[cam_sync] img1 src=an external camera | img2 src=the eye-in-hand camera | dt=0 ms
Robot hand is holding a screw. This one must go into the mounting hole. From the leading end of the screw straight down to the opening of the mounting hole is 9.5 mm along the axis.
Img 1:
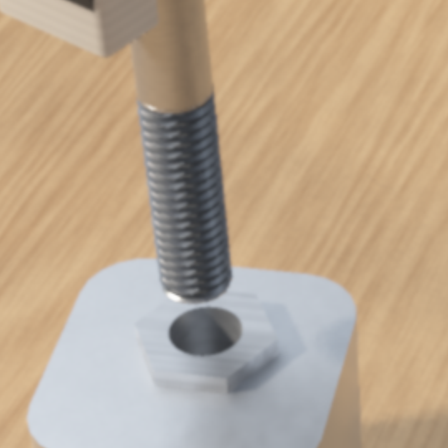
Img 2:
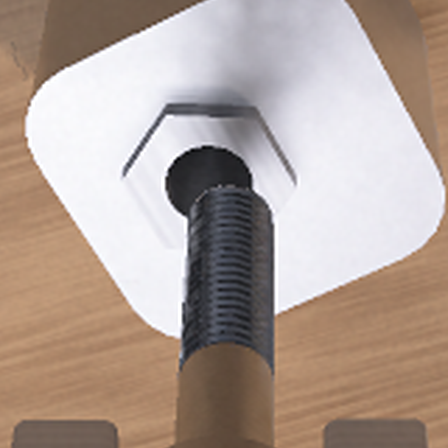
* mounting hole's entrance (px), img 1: (205, 331)
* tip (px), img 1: (196, 282)
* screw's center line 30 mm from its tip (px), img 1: (170, 49)
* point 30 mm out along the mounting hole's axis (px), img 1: (182, 112)
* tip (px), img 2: (231, 221)
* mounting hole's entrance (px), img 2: (209, 185)
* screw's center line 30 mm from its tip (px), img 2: (224, 418)
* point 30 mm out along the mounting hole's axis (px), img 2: (201, 365)
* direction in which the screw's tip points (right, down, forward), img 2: [0.00, -0.62, 0.78]
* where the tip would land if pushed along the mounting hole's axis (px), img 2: (232, 169)
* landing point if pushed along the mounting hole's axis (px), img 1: (203, 348)
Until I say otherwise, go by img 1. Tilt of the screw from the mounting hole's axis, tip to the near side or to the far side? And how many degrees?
near side, 0.5 degrees
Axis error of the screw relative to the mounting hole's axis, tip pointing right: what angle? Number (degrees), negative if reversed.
0.3
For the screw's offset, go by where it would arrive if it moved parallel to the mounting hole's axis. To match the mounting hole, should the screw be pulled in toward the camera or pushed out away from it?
Pushed out
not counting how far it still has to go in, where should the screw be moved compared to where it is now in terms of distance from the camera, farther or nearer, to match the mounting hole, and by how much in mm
farther, 2.8 mm
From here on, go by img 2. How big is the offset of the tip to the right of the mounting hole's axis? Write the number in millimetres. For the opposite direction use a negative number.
2.1
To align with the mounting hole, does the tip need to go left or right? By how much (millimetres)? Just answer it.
left, 2.1 mm
